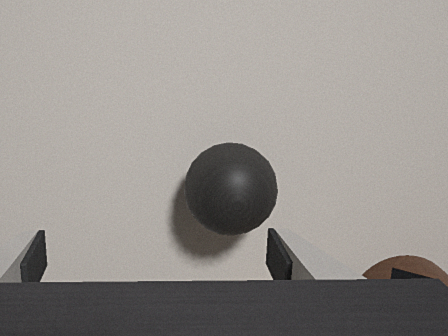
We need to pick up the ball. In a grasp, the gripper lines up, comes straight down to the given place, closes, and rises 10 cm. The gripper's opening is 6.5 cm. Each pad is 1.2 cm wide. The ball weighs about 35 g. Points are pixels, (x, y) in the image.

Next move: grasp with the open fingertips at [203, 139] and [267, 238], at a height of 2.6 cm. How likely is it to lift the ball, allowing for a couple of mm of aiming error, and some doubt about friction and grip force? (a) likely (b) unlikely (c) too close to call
a
